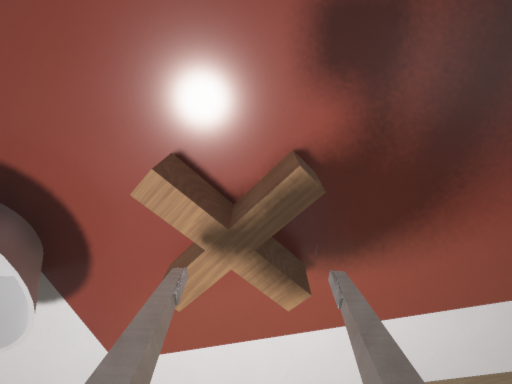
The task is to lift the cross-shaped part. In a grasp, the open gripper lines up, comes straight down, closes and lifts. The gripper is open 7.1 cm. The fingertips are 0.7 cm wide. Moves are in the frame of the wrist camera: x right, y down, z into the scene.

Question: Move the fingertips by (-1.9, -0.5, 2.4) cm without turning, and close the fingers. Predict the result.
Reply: The fingers miss it, and close on air.

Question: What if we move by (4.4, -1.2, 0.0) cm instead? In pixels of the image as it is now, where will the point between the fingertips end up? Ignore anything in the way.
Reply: (345, 250)

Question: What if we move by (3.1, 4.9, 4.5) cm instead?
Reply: (302, 322)

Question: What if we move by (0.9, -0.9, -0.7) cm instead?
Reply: (277, 258)

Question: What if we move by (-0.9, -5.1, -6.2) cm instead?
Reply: (224, 152)
